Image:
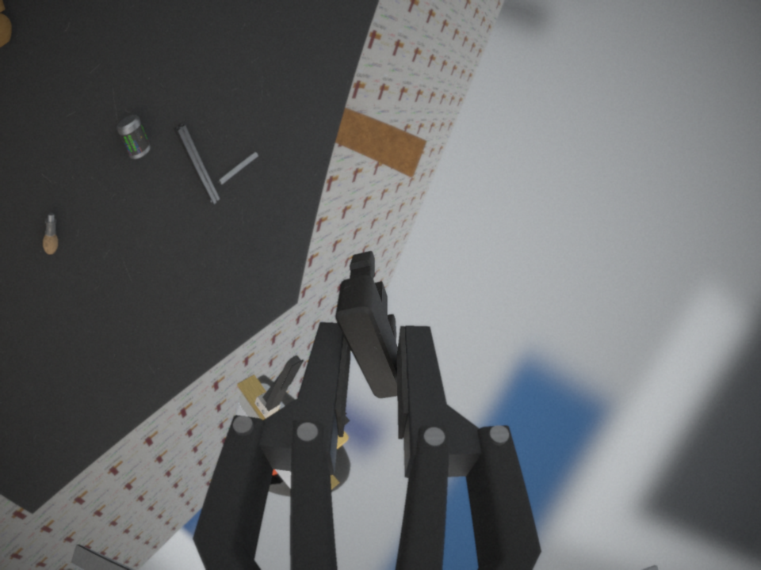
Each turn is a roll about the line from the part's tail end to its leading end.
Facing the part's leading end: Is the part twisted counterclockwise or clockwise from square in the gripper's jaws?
clockwise

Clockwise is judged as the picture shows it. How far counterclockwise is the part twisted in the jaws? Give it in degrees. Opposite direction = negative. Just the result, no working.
17.6

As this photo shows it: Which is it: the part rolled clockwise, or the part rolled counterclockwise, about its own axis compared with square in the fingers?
counterclockwise

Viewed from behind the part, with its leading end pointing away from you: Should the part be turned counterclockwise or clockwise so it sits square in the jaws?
clockwise
